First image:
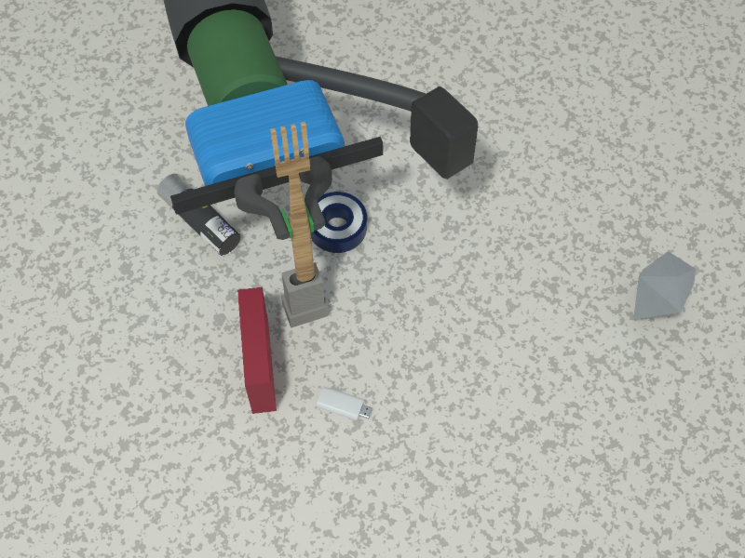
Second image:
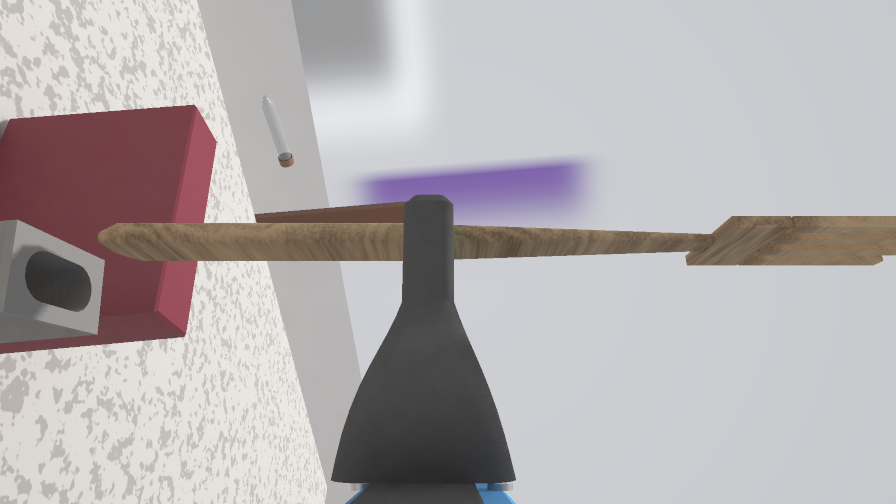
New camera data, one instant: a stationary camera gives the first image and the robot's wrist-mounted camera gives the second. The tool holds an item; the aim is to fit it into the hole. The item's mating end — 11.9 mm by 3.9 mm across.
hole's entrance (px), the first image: (302, 277)
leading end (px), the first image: (306, 279)
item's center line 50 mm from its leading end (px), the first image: (300, 235)
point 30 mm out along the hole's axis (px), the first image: (300, 255)
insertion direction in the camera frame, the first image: [-0.02, 0.45, 0.89]
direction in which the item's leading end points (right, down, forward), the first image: [0.00, 0.53, 0.85]
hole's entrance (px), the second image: (61, 282)
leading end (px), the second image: (109, 242)
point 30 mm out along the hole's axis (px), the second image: (226, 267)
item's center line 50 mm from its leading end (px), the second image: (379, 242)
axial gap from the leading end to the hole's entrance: 9 mm
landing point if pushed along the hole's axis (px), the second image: (62, 246)
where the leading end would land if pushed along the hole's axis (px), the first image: (306, 285)

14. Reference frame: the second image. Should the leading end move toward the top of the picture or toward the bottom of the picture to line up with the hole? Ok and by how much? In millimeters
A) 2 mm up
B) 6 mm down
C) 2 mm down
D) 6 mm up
B

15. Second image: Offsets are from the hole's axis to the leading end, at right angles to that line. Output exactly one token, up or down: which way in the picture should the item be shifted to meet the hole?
down

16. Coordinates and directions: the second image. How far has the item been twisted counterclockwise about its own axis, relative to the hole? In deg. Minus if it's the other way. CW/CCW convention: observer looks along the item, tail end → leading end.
-4

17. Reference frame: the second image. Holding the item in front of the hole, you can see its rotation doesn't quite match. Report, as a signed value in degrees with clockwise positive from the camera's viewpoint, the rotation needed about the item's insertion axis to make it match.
-4 degrees

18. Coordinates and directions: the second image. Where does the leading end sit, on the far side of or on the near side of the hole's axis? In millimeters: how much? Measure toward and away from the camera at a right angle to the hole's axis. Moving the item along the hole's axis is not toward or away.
far side, 1 mm

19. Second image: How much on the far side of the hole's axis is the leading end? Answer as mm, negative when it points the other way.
1

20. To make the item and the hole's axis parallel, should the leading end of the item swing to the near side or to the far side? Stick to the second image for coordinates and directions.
near side

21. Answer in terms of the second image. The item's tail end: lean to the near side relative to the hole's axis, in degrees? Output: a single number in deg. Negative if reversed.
2

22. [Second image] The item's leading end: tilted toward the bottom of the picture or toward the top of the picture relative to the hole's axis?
up

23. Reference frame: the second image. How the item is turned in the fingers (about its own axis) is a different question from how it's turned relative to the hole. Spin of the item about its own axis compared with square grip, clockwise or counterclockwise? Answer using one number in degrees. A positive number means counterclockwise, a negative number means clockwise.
-4
